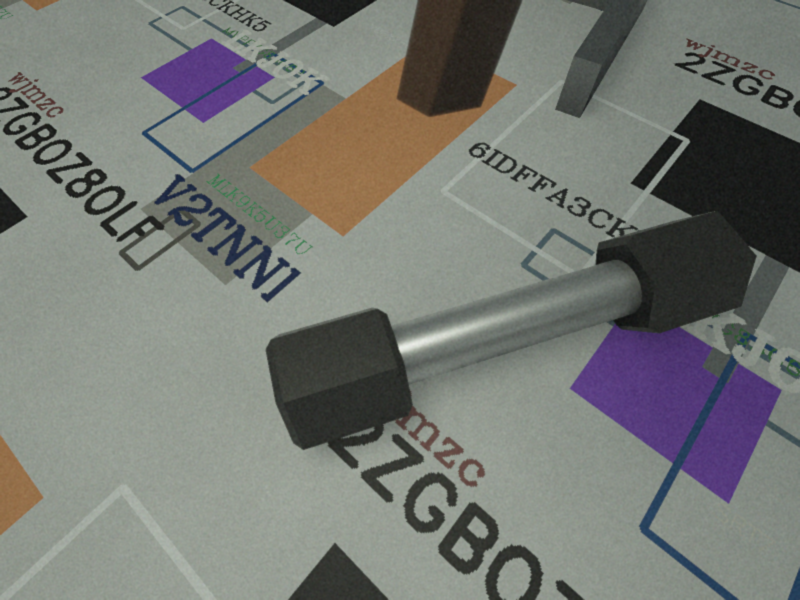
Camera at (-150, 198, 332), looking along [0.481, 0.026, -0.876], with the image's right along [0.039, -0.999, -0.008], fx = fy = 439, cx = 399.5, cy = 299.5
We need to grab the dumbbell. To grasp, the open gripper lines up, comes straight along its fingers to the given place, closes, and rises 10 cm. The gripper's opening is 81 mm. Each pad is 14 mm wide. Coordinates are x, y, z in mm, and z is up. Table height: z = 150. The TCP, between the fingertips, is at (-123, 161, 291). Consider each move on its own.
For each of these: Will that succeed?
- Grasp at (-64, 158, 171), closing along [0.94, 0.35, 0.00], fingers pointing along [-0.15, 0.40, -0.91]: Yes
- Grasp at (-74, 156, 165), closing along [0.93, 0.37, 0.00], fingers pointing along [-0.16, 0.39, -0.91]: Yes
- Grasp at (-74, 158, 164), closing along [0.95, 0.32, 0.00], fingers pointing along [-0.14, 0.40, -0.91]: Yes
